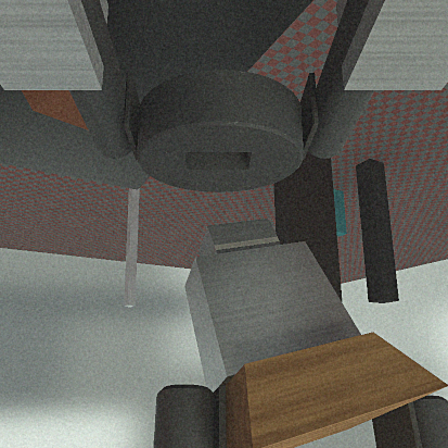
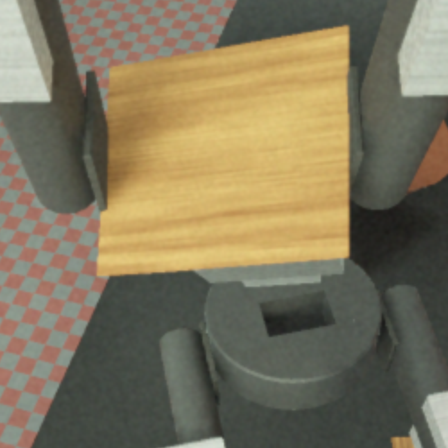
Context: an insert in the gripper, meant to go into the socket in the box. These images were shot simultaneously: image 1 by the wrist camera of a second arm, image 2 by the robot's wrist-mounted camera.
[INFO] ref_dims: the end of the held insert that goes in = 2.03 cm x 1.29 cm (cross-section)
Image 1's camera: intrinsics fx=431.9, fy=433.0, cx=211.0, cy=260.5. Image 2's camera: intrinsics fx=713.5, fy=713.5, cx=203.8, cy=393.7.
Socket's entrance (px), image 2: (296, 313)

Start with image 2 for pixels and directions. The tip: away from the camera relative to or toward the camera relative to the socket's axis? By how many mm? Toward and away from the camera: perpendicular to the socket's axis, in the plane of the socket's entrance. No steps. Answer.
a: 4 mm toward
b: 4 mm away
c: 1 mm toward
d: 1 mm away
c

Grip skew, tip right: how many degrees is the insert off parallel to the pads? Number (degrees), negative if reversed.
17
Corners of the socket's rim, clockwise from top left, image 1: (184, 152), (251, 152), (248, 169), (186, 169)
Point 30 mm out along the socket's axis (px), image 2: (301, 244)
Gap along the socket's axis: 24 mm
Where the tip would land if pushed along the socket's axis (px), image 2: (282, 316)

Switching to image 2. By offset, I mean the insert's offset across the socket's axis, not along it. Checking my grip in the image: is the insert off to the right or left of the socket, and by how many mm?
Left, 4 mm
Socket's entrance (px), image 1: (217, 161)

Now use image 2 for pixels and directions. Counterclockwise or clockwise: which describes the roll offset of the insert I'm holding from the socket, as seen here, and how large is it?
Clockwise, 17°.

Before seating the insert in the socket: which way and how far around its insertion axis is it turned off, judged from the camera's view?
clockwise 17°
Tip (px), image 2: (284, 262)

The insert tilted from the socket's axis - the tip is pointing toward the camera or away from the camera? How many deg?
Away, 22°

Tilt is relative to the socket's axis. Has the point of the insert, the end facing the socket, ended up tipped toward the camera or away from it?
Away from it
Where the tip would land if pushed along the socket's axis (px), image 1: (231, 161)

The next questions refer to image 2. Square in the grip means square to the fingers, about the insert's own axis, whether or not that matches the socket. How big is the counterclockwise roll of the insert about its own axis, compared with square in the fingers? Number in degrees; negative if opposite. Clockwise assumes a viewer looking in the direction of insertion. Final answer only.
-3
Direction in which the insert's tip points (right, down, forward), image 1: [-0.30, -0.84, 0.46]
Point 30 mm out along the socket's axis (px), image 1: (218, 253)

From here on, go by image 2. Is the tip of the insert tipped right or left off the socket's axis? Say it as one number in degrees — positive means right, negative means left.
12
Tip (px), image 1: (232, 233)
